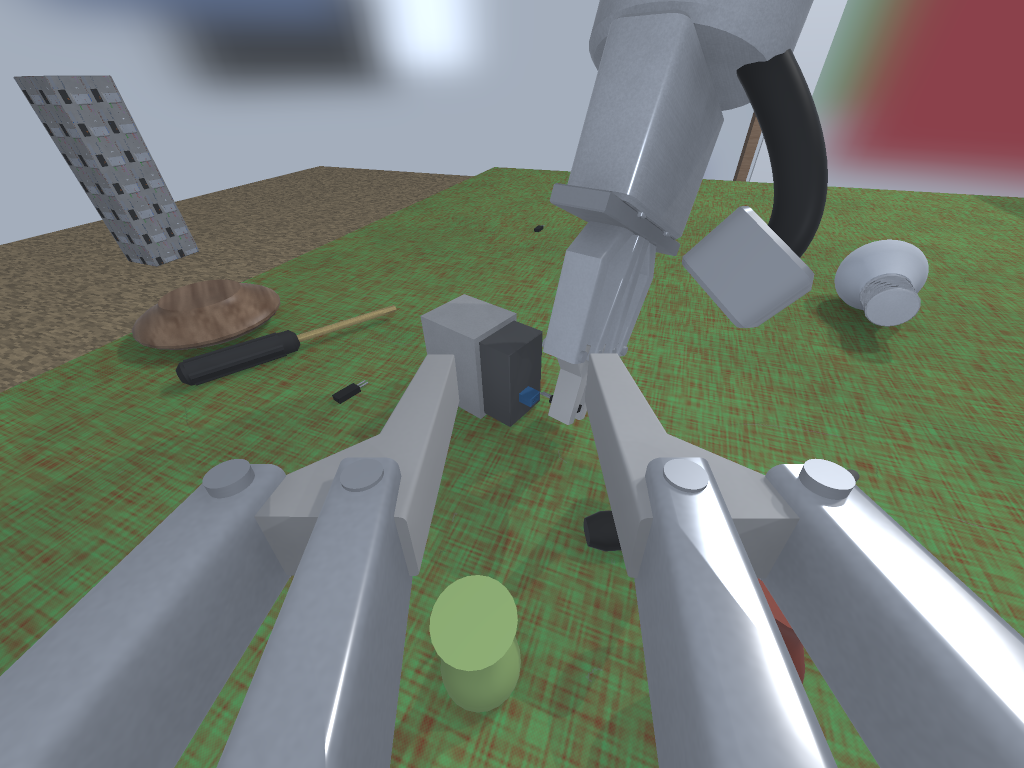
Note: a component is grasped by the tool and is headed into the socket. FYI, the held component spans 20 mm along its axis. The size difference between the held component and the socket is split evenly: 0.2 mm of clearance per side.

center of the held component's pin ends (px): [541, 392]
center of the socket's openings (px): [535, 399]
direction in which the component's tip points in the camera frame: [-0.78, -0.38, 0.50]
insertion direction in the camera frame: [-0.78, -0.38, 0.50]
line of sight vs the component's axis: 65°
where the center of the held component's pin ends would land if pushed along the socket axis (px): [538, 390]
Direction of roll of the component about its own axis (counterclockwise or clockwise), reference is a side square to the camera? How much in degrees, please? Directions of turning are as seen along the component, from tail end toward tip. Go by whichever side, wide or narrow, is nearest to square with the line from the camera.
Hard to tell from this view: somewhere between 13° clockwise and 49° counterclockwise. A closer look or another angle would help.
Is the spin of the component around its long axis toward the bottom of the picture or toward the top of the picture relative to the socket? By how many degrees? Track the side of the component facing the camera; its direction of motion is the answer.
Can't tell exactly from this view: somewhere between 38° up and 24° down. I'd look again from closer, or from another side.
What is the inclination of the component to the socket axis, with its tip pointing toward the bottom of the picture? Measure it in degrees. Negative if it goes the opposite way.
0
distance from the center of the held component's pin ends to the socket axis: 4.6 mm
